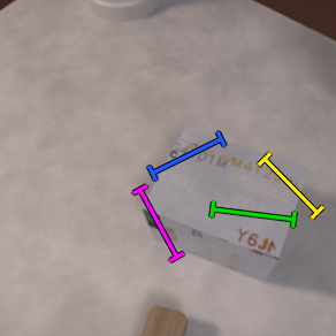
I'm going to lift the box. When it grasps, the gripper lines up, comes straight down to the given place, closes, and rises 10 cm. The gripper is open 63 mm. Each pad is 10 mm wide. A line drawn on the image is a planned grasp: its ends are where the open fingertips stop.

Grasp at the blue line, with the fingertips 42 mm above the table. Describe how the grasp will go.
It slips out as the fingers close.
